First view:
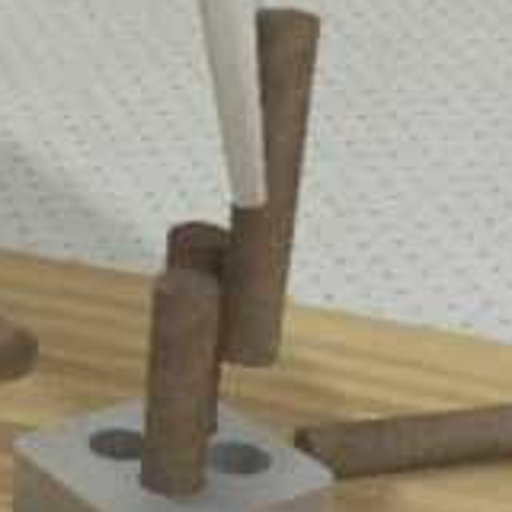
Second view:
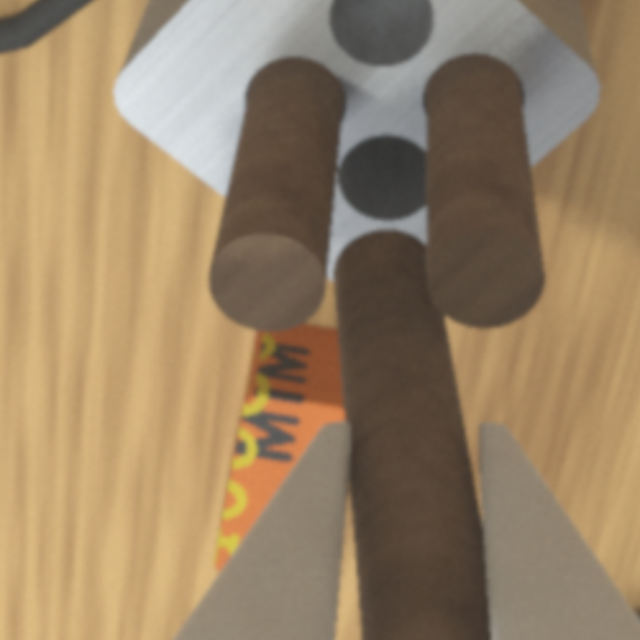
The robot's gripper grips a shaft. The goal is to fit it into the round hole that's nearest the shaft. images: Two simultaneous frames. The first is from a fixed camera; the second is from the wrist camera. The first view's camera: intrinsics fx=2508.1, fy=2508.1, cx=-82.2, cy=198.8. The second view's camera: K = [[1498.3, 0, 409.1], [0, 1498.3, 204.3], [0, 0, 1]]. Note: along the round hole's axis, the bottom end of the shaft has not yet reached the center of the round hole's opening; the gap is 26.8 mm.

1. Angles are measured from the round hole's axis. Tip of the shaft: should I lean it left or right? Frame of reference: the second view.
Right.

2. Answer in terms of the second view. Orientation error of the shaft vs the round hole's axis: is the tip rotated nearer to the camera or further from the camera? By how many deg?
nearer, 2 deg

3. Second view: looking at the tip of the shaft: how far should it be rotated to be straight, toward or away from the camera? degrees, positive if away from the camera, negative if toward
+2°
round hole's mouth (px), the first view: [237, 458]
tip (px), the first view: [245, 355]
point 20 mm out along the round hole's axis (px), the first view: [243, 382]
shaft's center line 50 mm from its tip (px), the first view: [271, 147]
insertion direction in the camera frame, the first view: [-0.02, 0.92, 0.40]
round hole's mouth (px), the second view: [387, 178]
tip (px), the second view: [384, 272]
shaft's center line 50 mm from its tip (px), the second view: [417, 522]
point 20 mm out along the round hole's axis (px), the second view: [384, 246]
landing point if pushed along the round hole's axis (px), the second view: [388, 178]
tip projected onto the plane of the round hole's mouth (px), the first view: [237, 458]

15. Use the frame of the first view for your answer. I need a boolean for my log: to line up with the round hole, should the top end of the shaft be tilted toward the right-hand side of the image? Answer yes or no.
no

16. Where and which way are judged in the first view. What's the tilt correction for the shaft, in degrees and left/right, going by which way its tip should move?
2° right
